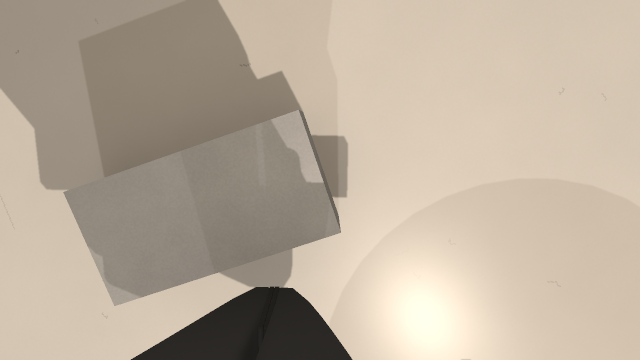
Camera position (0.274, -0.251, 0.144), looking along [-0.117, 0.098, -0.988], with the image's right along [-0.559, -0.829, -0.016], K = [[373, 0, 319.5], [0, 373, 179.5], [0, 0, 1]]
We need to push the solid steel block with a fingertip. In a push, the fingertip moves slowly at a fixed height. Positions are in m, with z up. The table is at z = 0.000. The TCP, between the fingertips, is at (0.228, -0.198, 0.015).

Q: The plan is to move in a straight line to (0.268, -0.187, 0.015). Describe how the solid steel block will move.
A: It slides, and turns clockwise by about 20° (seen from above).

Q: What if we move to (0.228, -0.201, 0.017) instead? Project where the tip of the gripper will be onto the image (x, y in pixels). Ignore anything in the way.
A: (283, 303)

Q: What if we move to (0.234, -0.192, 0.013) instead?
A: (255, 301)
